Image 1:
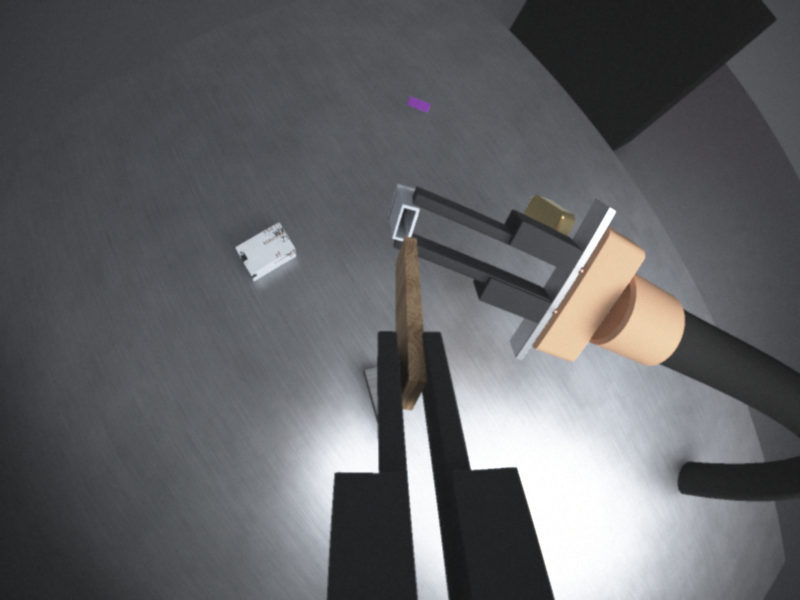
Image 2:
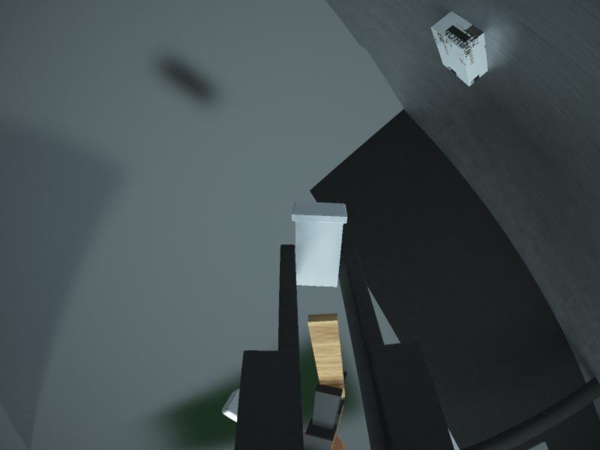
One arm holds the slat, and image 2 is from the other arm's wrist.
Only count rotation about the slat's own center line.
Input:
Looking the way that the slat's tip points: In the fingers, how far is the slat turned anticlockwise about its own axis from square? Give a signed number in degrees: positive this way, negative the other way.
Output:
-12
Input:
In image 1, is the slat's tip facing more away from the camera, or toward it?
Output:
Away
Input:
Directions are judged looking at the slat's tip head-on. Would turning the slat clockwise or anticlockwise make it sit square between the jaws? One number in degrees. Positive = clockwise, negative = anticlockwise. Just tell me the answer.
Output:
+12
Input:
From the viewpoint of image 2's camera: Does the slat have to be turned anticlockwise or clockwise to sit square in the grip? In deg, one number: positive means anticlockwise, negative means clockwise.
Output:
-12
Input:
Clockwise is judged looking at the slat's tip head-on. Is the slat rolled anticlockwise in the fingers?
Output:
Yes
